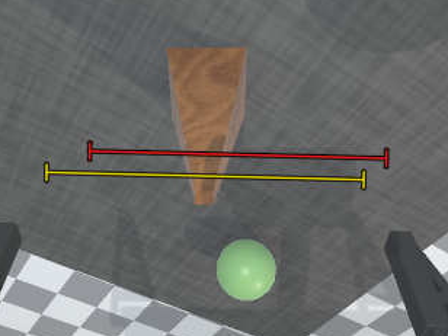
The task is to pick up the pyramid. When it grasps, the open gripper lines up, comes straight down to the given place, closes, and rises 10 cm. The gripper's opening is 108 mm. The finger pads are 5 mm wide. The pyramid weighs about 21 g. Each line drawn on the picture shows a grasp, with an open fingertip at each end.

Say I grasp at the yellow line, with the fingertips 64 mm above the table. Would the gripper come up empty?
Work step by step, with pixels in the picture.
Open fingertips: (46, 172) and (363, 179)
Way in: clear.
The fingers overlap it by 11 mm from their tips.
Width at the pads: 9 mm
Once gripped, the pads press on it about 10° from head-on.
Weight: about 21 g
Center of mass: (206, 110), 0 mm horizontally from the middle of where it's gripped
The pads can hold that.
Answer: No.
